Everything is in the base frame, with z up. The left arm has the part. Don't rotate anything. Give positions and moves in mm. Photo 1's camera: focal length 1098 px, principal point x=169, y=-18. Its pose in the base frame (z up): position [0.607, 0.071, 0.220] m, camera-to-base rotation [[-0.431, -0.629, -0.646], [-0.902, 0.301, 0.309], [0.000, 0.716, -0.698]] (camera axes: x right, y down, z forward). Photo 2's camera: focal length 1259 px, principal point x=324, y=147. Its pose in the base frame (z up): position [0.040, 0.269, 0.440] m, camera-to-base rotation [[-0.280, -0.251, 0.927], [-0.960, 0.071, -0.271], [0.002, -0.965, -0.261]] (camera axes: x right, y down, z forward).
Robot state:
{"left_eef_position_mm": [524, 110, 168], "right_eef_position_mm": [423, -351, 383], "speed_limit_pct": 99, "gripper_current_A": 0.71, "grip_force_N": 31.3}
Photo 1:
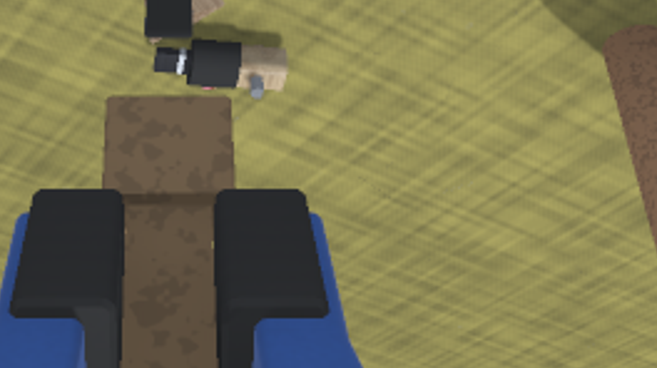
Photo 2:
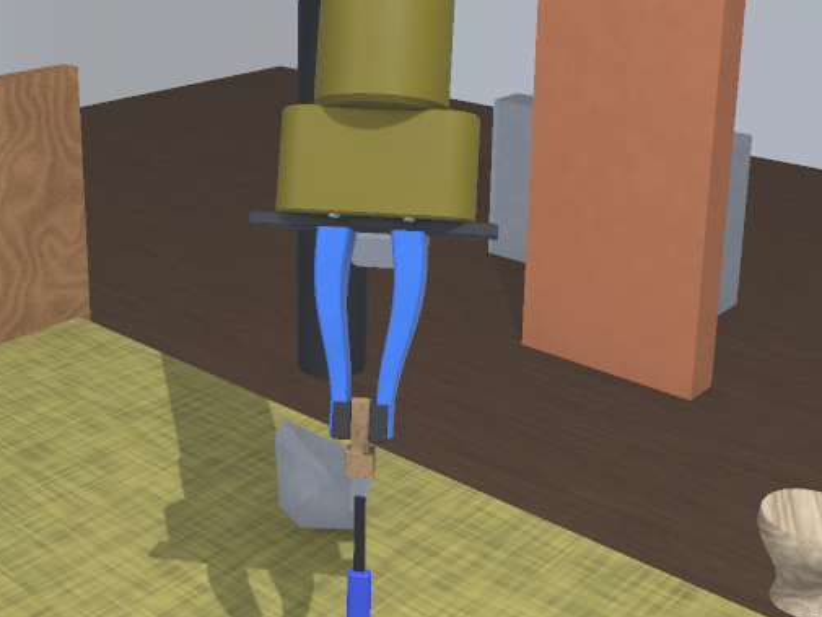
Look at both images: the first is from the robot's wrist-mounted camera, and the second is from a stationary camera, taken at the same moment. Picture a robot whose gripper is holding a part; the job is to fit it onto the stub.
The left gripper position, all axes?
[524, 110, 168]

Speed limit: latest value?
99%

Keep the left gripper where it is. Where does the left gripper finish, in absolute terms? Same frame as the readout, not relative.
[524, 110, 168]
